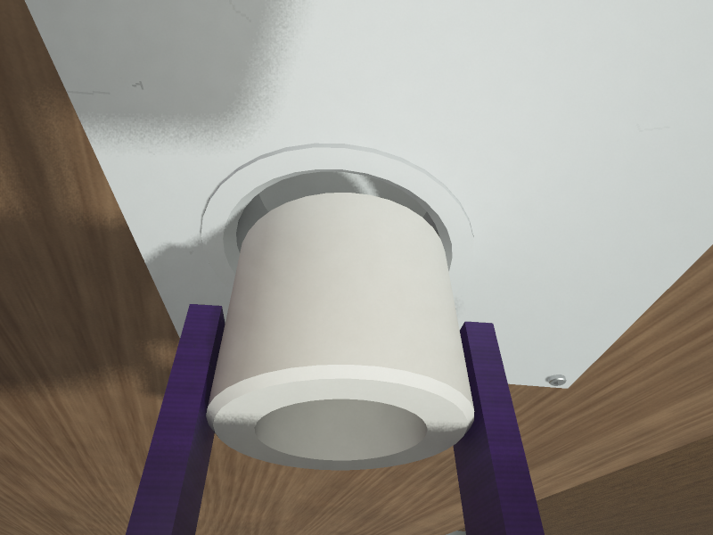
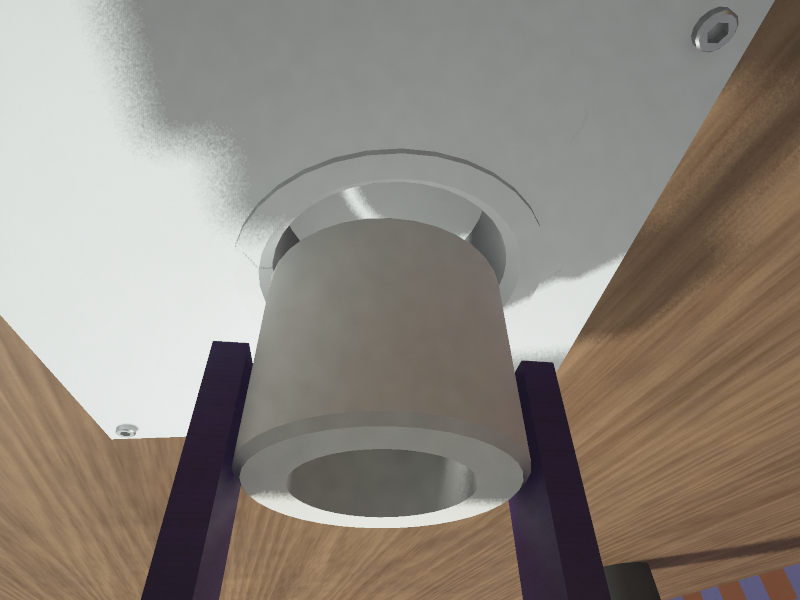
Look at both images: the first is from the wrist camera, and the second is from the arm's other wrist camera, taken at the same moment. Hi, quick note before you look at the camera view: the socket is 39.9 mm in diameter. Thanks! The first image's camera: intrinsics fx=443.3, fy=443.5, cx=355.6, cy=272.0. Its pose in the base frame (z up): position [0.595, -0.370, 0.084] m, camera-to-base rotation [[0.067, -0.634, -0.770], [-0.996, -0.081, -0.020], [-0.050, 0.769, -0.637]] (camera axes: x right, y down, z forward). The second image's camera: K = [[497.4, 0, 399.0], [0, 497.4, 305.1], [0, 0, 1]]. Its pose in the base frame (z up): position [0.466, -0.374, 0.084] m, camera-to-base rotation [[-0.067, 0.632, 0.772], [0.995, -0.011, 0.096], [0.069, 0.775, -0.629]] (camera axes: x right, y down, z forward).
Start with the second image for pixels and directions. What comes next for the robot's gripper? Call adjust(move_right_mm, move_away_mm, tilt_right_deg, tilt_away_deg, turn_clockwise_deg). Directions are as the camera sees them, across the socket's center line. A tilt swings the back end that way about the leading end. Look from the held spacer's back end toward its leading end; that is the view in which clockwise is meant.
adjust(1.4, -1.1, 3, 0, 0)
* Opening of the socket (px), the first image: (337, 261)
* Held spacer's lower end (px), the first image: (343, 270)
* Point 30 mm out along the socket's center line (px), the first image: (322, 410)
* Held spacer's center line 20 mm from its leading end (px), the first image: (342, 367)
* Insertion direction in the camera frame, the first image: [0.05, -0.77, 0.64]
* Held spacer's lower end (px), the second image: (384, 305)
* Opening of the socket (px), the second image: (391, 285)
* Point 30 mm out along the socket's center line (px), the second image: (404, 455)
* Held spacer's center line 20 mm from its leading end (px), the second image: (383, 413)
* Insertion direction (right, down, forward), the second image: [-0.07, -0.77, 0.63]
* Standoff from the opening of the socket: 0.0033 m
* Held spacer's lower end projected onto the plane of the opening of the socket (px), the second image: (383, 290)
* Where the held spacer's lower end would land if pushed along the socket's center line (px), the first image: (344, 257)

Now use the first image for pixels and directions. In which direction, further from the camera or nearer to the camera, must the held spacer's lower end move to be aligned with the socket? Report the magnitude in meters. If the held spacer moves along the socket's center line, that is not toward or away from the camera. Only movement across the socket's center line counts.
0.0013 m further

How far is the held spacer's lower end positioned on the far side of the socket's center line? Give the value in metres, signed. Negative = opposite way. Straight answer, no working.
-0.0013
